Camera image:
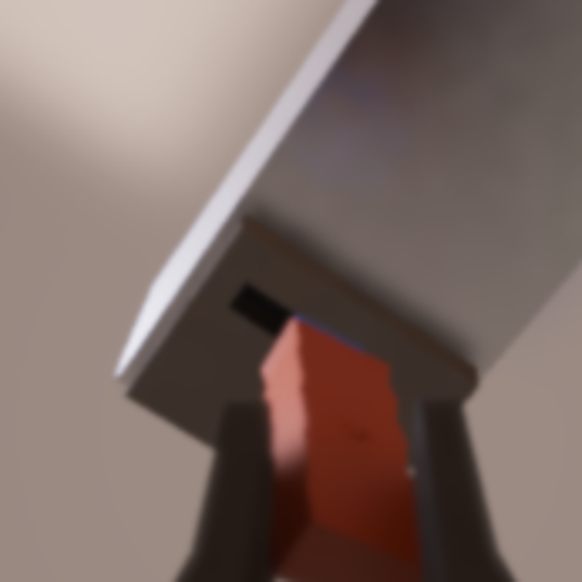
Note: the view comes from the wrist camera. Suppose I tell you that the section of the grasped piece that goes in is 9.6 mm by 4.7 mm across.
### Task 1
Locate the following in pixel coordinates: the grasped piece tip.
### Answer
[323, 345]
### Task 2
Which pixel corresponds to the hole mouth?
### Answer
[263, 311]
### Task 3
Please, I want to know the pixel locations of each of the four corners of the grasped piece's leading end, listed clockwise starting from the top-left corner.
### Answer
[300, 315], [363, 347], [345, 374], [283, 343]
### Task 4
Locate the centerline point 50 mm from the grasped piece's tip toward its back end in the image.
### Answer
[351, 571]
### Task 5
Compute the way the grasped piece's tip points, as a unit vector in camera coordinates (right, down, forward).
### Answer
[-0.06, -0.48, 0.88]
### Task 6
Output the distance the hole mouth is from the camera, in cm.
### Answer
21.0 cm
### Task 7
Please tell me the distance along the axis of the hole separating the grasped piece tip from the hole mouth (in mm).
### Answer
45 mm
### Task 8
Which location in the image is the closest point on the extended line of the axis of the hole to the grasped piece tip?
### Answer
[235, 443]
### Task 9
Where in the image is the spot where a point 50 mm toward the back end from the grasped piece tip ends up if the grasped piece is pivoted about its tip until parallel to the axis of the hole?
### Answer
[301, 569]
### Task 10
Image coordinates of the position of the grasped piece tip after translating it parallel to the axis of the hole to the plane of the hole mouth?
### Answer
[334, 227]
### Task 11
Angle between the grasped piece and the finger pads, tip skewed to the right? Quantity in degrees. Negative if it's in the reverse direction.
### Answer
-4
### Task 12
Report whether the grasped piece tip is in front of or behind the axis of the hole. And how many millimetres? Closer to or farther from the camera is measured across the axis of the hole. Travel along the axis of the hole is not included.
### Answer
In front, 16 mm
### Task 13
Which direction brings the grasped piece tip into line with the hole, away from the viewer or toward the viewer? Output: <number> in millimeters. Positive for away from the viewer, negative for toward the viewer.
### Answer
16
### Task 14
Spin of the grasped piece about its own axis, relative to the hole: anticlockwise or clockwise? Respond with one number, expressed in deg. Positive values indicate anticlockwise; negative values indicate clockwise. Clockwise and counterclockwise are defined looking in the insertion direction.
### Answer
4
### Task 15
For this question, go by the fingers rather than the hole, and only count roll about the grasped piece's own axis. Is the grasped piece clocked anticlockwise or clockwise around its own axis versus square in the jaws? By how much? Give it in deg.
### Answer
Clockwise, 31 degrees
